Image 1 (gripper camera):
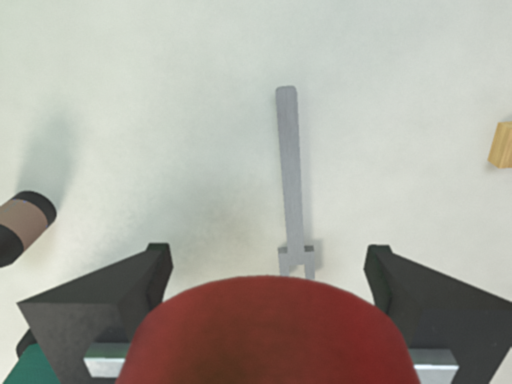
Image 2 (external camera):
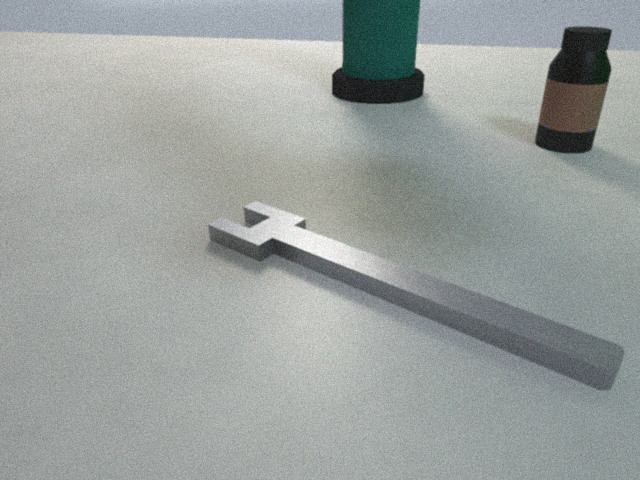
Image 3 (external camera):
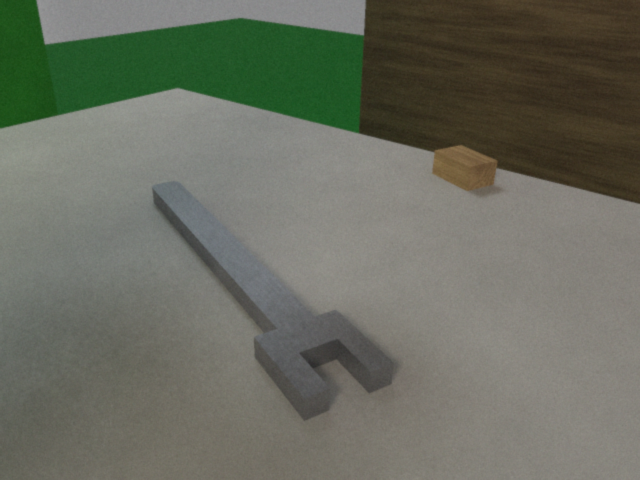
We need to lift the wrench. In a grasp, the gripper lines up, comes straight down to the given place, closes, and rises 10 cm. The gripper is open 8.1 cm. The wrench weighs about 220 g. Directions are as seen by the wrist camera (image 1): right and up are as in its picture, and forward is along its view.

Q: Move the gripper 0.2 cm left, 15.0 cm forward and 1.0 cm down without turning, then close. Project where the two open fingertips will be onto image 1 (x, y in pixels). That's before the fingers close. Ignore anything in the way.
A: (214, 234) and (305, 234)

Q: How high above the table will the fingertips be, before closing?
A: 0.8 cm

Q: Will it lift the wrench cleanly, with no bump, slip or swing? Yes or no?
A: No

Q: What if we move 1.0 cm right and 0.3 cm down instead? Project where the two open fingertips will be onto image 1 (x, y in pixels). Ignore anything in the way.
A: (195, 262) and (389, 264)

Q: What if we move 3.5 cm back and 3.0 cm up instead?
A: (143, 181) and (402, 181)

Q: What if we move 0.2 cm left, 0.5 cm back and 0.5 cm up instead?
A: (162, 244) and (363, 246)

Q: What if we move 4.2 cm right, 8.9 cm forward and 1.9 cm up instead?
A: (264, 203) and (382, 204)

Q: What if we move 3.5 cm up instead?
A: (172, 172) and (364, 172)

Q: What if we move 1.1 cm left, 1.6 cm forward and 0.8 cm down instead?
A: (157, 265) and (329, 267)

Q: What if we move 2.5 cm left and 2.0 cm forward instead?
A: (132, 247) and (299, 248)

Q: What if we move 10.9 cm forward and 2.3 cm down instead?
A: (209, 258) and (316, 259)
